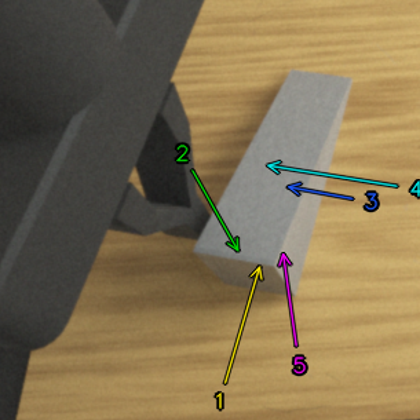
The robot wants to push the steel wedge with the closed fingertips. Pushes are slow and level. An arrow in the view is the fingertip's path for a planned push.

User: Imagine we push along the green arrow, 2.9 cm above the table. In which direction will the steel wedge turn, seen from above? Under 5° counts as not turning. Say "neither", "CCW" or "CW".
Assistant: CCW
